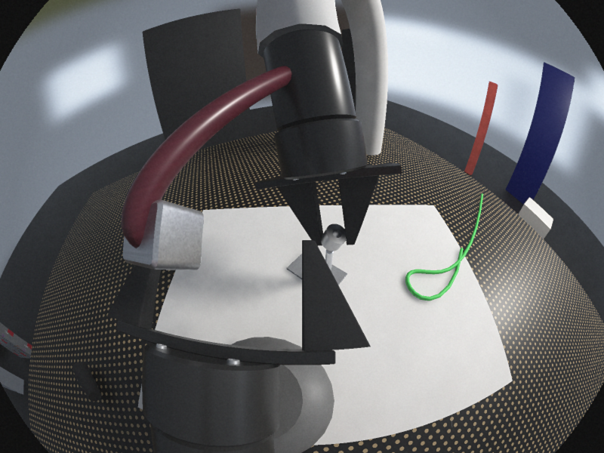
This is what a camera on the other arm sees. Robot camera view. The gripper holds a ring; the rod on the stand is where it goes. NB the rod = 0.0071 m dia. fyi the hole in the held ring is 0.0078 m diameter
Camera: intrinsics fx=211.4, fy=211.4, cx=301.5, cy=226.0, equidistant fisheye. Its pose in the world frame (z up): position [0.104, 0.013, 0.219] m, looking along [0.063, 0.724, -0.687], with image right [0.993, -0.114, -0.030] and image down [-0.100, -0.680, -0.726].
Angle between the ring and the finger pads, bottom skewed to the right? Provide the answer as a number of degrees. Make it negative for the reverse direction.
-34

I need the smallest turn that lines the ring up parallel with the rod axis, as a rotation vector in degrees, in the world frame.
[-15, -15, 0]

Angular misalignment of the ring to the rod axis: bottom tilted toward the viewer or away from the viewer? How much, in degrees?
11° away

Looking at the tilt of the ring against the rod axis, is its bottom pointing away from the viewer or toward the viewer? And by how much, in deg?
11° away

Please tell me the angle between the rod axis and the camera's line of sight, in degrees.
40

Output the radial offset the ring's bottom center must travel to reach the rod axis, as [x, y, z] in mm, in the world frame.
[0.0, 0.0, 0.0]

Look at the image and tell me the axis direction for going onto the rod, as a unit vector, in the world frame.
[0.00, 0.00, -1.00]

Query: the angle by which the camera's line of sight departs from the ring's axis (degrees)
36

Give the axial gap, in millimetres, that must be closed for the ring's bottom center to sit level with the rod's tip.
12 mm

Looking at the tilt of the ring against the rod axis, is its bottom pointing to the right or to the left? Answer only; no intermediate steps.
Left

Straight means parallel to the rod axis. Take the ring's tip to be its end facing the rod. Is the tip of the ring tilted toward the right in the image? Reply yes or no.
no

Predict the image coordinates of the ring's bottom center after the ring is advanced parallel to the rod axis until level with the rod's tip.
(329, 250)

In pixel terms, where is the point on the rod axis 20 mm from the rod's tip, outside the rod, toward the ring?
(331, 234)

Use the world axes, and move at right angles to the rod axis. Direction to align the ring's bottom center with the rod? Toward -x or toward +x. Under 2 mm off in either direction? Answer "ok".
ok

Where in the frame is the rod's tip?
(329, 250)

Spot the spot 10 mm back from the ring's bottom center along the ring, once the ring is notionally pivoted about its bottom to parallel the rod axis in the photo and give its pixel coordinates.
(331, 233)

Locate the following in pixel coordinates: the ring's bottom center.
(330, 241)

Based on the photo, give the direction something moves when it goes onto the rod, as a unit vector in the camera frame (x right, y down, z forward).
[0.03, 0.73, 0.69]
